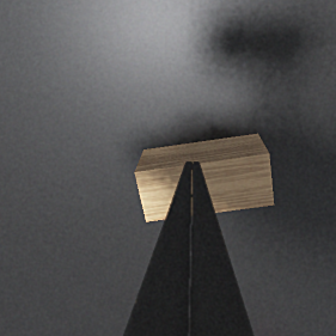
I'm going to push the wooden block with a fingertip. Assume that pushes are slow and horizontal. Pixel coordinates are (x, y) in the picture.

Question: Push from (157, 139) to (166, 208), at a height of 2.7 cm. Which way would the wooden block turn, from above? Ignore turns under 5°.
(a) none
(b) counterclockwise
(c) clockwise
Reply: b
